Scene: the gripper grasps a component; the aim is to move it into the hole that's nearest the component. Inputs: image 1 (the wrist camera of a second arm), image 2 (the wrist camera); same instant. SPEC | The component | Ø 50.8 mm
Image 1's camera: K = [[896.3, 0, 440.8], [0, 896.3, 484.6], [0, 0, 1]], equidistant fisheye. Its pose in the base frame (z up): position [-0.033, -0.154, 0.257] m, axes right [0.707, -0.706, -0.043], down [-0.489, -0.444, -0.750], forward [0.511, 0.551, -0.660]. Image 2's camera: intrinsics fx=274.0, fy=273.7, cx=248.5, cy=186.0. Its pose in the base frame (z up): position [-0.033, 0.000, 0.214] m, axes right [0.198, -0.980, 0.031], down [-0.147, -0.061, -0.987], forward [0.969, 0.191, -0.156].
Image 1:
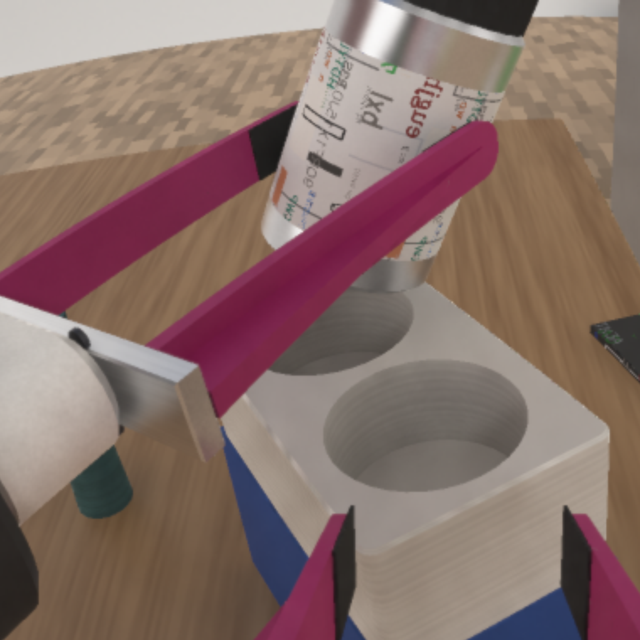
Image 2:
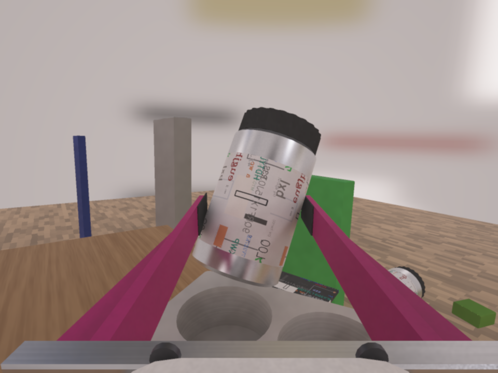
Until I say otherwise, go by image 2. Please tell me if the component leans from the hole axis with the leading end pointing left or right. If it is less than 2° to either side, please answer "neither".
left
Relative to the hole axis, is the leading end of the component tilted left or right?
left
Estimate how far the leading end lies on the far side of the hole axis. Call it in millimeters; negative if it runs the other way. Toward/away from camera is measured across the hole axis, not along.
+7.2
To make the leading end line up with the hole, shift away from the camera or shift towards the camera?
towards
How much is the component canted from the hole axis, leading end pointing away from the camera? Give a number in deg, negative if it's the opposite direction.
-19
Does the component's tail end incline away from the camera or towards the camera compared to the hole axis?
away
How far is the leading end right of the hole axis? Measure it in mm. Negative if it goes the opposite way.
+5.5
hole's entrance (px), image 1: (327, 323)
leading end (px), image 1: (343, 251)
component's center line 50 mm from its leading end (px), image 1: (401, 93)
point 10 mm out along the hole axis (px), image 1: (321, 295)
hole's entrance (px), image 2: (225, 313)
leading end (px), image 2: (234, 270)
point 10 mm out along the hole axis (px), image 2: (224, 297)
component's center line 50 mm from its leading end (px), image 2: (261, 187)
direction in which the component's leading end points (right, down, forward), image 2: [-0.32, 0.94, -0.13]
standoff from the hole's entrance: 21.7 mm
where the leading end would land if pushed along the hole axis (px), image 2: (234, 304)
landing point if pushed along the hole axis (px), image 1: (355, 314)
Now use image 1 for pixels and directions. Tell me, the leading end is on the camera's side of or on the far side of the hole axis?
far side
